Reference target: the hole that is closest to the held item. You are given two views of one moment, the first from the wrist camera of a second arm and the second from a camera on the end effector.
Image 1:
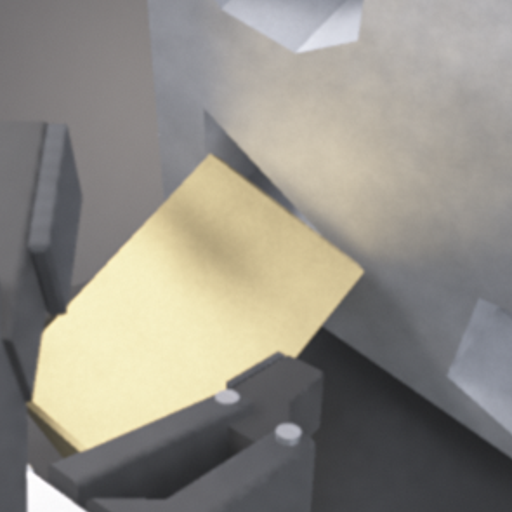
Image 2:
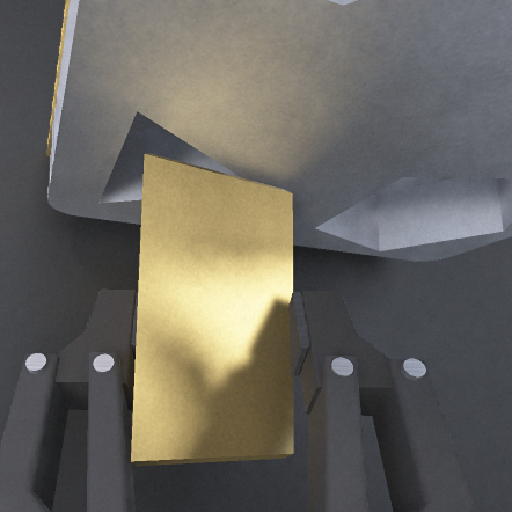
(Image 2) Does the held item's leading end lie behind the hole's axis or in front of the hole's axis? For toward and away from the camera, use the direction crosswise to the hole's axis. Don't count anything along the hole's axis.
behind

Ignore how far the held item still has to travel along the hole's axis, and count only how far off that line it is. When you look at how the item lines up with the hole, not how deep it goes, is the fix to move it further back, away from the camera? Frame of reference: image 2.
No

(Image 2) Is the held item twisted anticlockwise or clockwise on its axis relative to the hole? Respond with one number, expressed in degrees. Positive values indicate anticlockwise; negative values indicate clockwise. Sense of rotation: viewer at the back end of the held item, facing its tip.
20

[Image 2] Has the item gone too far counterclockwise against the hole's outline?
Yes

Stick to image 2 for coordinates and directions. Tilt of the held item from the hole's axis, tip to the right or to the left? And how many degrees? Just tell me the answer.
right, 1 degree

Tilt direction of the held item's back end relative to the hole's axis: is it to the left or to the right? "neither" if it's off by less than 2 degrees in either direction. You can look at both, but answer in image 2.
neither

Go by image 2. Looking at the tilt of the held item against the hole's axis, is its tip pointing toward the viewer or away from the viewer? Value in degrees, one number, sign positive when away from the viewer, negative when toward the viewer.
-3

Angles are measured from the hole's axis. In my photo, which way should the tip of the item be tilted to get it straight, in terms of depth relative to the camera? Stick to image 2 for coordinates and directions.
Away from the camera

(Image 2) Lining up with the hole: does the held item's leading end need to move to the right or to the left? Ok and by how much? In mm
left, 8.5 mm

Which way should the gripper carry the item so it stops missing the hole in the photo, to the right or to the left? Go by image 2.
It should carry it to the left.
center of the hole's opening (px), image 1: [251, 199]
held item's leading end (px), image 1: [280, 229]
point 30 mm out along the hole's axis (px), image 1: [169, 287]
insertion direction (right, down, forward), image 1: [0.63, -0.65, 0.43]
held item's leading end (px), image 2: [198, 188]
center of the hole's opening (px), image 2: [166, 174]
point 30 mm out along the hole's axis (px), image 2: [164, 286]
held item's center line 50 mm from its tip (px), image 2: [193, 373]
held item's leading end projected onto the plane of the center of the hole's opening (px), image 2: [198, 183]
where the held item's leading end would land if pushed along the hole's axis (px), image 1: [283, 226]
